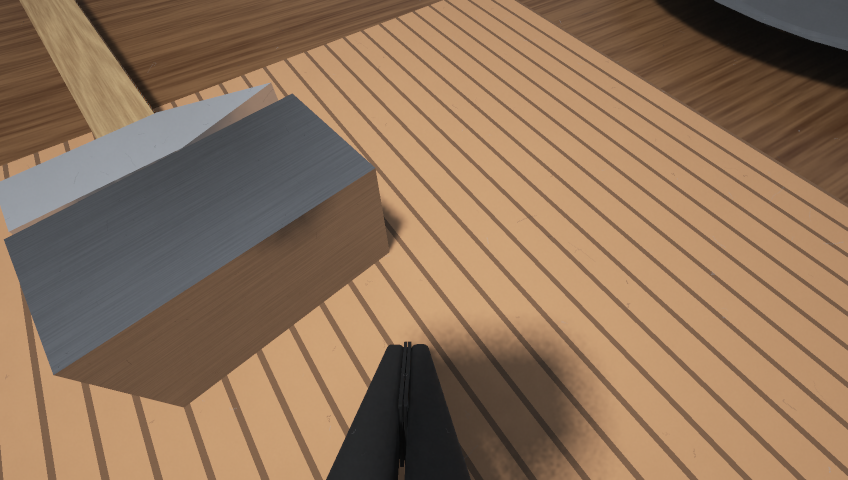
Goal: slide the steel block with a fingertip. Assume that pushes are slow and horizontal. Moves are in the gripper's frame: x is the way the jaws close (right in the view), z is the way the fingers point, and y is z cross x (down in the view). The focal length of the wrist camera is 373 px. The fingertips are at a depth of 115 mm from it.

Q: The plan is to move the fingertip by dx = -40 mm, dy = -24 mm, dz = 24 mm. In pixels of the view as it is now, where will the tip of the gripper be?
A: (296, 268)

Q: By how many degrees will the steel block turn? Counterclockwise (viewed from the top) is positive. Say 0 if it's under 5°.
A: 17
